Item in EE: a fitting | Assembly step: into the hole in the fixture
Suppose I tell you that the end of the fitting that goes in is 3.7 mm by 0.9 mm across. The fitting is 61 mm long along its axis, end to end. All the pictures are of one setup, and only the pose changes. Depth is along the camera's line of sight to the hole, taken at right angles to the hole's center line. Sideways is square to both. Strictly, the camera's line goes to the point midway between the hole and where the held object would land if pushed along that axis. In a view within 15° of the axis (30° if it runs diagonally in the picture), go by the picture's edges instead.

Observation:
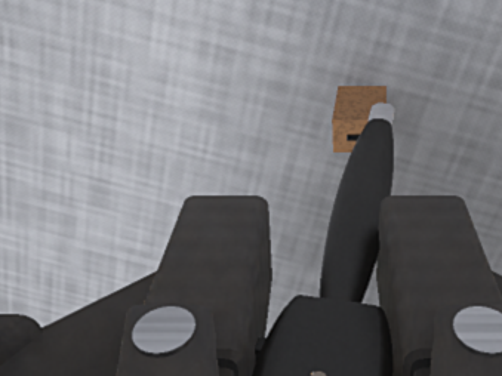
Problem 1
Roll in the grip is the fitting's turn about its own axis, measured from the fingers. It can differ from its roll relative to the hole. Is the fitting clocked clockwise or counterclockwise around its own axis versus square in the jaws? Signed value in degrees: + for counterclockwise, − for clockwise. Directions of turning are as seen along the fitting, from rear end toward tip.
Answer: 0
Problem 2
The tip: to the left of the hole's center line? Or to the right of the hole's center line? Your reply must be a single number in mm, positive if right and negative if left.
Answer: 4
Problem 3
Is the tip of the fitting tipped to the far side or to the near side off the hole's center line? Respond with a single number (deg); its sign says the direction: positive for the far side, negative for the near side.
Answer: -1
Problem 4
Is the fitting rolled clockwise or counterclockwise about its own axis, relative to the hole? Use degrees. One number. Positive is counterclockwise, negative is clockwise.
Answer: -2

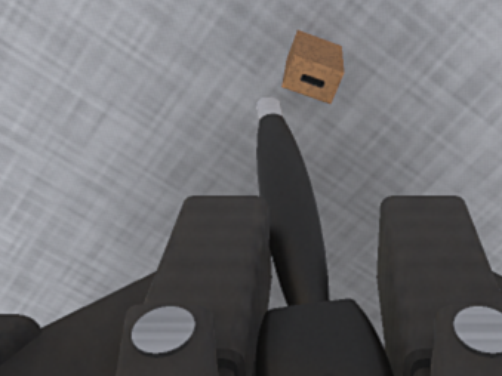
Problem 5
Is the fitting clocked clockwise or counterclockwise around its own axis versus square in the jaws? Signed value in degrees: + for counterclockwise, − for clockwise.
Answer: 0
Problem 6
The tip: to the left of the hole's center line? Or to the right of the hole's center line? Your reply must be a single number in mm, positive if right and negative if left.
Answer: -7
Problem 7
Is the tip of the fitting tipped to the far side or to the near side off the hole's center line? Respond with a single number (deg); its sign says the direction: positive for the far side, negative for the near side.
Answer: -2
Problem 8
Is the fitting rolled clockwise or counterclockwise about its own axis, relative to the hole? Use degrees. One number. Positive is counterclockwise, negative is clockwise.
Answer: 21

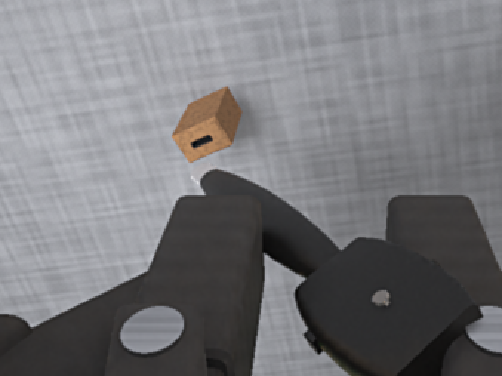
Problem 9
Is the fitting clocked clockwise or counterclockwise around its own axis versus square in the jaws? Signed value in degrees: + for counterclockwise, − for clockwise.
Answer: 29
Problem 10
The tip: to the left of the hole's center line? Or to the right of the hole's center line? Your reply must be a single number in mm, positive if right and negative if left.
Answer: 1
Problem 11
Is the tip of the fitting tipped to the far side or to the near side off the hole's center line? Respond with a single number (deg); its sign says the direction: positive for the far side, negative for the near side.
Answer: 26
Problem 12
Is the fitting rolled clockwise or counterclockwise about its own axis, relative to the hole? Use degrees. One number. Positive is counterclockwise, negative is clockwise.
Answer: -1

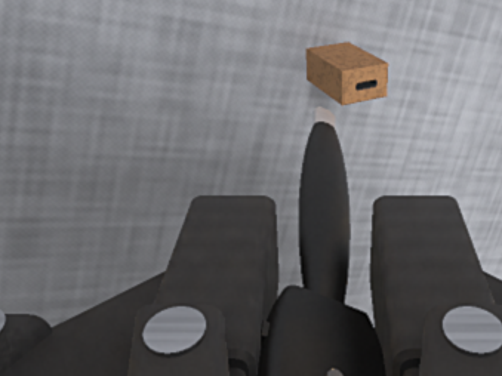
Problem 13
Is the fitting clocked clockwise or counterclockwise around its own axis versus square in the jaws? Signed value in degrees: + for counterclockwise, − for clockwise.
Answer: -27
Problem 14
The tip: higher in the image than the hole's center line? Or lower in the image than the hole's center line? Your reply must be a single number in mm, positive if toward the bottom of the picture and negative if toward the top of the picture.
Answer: 8
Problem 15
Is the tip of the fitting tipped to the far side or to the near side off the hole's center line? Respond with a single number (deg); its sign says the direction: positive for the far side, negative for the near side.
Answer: 20
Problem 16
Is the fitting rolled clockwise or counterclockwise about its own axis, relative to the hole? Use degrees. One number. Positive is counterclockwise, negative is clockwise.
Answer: -27

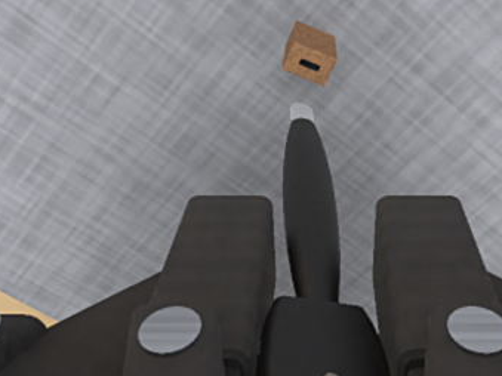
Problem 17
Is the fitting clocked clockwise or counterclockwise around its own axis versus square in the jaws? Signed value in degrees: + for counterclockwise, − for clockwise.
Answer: -14
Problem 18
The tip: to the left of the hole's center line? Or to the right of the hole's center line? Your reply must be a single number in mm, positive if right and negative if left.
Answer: -1
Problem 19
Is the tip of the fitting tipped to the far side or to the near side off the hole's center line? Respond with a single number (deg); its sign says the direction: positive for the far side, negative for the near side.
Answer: -1
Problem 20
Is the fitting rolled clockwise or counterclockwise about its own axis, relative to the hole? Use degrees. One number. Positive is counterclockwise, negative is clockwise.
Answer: 10

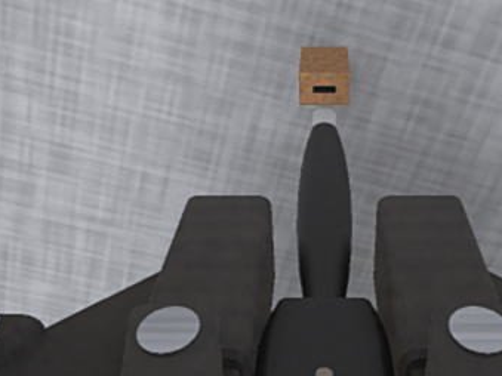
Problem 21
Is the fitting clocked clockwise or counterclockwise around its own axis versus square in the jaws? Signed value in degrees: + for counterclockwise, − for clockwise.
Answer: 0
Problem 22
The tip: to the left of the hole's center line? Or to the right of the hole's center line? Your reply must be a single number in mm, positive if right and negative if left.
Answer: 0
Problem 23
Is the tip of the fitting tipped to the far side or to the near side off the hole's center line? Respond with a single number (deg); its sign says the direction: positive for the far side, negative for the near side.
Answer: 0
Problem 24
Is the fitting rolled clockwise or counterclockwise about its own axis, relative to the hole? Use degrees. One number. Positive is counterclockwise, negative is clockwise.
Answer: 0
